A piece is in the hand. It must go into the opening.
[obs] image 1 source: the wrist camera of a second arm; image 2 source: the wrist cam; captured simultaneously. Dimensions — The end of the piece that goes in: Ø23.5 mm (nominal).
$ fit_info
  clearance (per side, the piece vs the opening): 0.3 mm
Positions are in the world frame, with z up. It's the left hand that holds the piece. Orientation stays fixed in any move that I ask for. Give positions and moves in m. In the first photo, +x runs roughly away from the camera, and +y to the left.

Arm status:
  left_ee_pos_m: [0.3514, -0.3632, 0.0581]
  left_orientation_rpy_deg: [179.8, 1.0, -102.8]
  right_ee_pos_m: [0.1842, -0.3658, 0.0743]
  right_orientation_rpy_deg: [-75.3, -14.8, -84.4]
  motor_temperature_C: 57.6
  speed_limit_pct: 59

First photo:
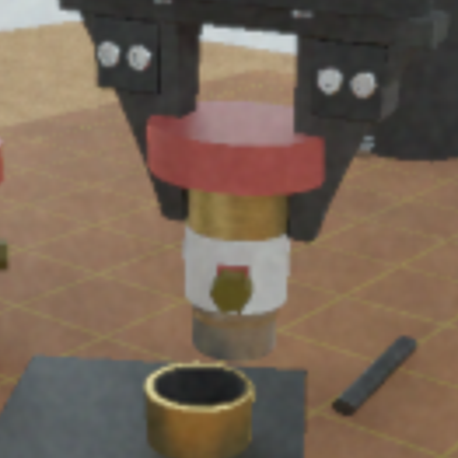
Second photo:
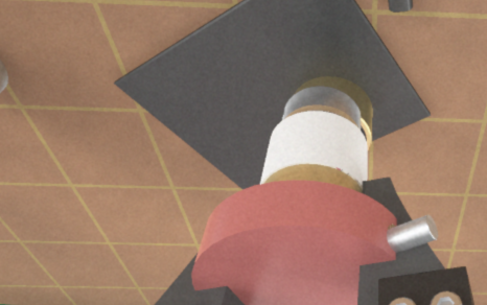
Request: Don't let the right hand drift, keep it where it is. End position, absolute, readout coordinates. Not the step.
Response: [0.1842, -0.3658, 0.0743]
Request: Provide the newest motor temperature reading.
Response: 57.6 C
